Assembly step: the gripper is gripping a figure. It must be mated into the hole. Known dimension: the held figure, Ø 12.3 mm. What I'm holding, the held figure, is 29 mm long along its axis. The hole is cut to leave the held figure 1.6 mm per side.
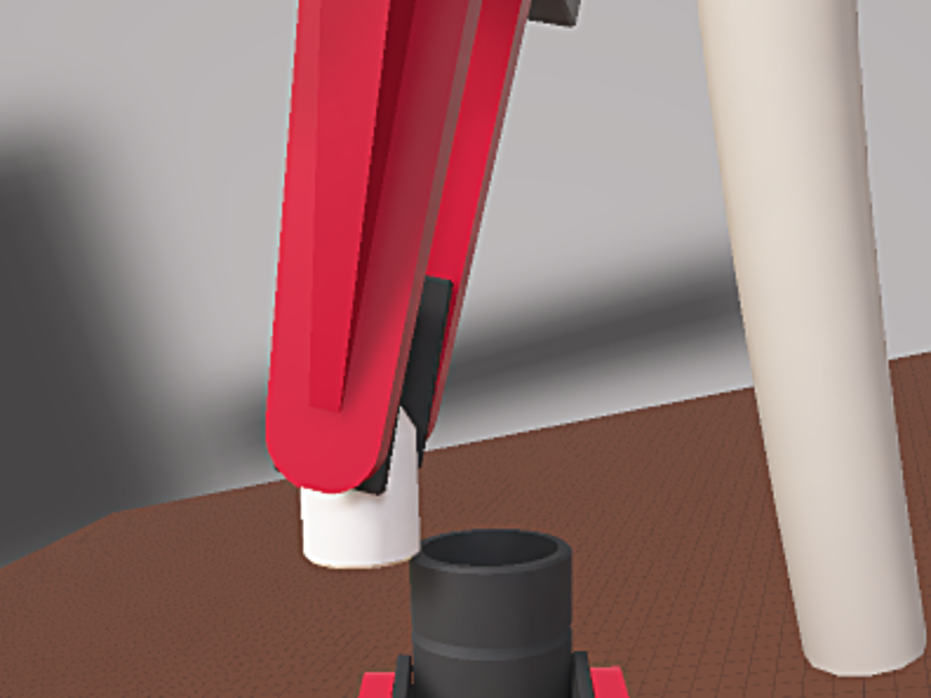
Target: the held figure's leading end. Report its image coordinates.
(363, 554)
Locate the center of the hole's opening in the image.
(490, 547)
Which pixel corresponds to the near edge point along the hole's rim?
(495, 566)
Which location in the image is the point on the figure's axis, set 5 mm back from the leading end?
(361, 509)
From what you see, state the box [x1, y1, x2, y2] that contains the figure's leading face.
[310, 541, 415, 568]
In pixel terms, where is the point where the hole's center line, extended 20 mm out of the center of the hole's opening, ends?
(486, 369)
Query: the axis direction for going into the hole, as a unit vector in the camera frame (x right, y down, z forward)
[0.01, 0.97, 0.23]
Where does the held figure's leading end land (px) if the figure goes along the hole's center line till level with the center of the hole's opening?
(363, 561)
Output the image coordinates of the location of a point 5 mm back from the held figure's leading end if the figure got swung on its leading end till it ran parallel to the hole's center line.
(361, 509)
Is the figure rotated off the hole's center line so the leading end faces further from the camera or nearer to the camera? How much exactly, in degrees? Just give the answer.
0°
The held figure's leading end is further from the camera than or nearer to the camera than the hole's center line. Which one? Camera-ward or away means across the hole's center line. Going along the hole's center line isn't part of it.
Nearer
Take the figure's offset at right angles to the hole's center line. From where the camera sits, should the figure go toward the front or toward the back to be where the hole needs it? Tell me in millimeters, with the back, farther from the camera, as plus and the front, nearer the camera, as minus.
+4.2 mm
